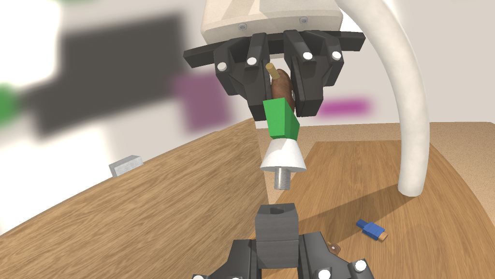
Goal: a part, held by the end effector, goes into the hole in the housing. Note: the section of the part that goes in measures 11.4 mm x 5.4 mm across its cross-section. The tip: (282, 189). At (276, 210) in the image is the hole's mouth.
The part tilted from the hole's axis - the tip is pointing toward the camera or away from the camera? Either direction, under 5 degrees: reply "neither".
Toward
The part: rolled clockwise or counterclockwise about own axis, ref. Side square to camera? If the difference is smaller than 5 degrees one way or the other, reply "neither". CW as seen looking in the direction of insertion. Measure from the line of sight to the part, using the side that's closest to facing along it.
Clockwise
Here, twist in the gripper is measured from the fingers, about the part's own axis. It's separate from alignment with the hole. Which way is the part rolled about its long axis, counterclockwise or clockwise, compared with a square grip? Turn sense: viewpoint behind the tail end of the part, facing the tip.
Clockwise
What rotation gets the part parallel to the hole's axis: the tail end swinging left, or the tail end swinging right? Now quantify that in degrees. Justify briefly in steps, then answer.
Tip at (282, 189)
50 mm back along its center line: (283, 89)
If it were straight, that would be at (272, 81)
The difference has a component of 10.7 px right
At about 1.99 px/mm, that's 10.7 / 1.99 = 5.4 mm
Its tail end leans asin(5.4 / 50) = 6° that way, so its tip points left
=> 6 degrees left
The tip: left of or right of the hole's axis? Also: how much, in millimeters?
2.9 mm right
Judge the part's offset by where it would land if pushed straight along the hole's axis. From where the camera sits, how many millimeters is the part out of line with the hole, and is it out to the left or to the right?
2.9 mm, to the right
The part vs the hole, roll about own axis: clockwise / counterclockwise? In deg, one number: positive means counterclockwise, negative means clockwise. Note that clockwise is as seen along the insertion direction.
-17
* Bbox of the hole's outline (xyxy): [269, 206, 284, 214]
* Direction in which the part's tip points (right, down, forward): [-0.07, 0.96, -0.28]
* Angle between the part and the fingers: 7 degrees
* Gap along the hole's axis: 9.8 mm
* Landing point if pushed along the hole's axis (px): (283, 210)
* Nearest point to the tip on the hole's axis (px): (275, 189)
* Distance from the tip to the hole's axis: 3.4 mm
